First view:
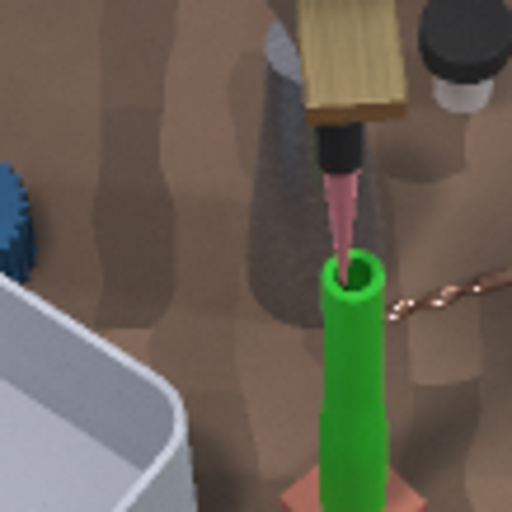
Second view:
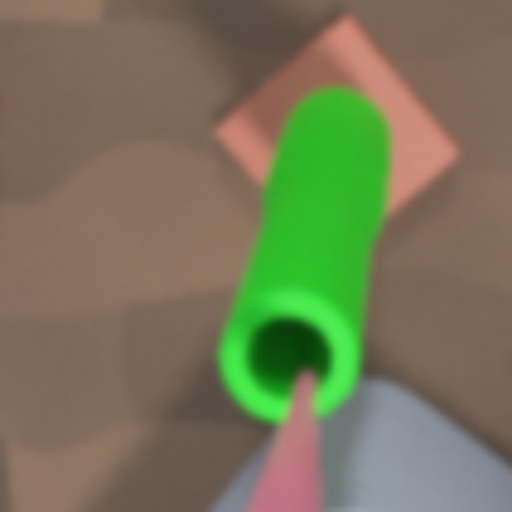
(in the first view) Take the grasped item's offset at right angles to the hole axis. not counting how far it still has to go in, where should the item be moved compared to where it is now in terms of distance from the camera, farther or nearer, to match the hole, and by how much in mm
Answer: farther, 1.8 mm

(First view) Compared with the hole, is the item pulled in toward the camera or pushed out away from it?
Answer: Pulled in

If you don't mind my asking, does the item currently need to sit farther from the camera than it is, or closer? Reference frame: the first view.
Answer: farther

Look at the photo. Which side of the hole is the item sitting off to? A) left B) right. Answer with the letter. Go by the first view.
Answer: A

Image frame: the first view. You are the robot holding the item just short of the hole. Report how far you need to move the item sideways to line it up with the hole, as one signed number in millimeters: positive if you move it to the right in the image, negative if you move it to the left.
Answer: +2.1 mm
